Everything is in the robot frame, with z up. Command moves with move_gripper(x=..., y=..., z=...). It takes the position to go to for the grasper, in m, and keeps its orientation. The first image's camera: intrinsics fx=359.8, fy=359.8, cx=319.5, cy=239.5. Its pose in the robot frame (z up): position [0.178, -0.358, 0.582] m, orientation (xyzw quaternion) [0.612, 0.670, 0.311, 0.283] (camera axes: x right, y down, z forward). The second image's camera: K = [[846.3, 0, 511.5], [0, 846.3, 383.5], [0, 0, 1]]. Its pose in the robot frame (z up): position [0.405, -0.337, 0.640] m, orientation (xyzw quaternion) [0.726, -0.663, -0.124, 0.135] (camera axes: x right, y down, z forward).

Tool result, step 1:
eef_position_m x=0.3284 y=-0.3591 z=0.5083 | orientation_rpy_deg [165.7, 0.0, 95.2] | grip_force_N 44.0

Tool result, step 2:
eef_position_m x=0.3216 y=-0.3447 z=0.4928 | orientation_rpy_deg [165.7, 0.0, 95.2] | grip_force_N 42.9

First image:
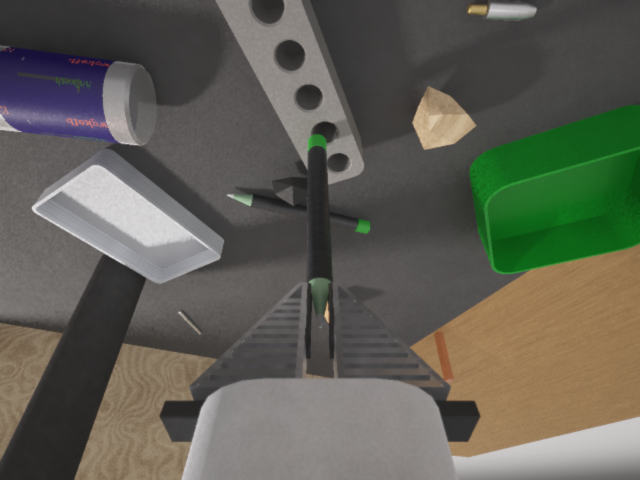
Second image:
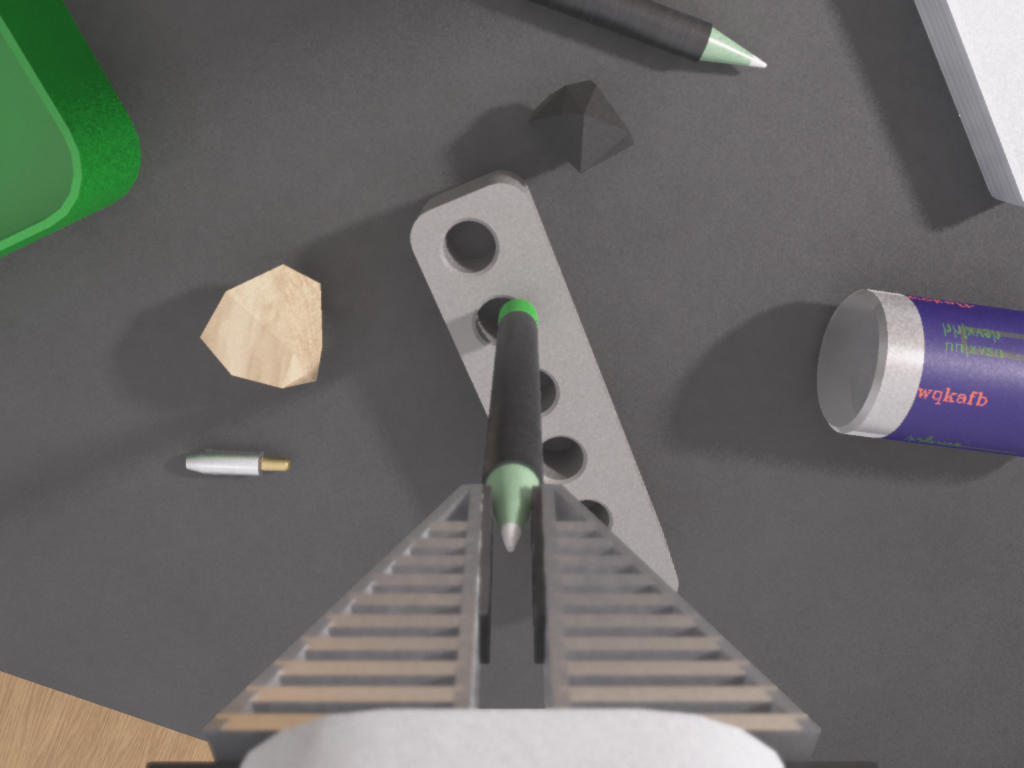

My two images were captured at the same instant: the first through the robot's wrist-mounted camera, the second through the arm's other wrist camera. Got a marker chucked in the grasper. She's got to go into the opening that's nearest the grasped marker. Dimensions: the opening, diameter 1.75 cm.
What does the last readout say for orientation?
[165.7, 0.0, 95.2]
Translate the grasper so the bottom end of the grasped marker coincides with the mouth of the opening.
move_gripper(x=0.3176, y=-0.3393, z=0.4888)
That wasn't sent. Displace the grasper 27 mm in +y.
move_gripper(x=0.3216, y=-0.3177, z=0.4928)
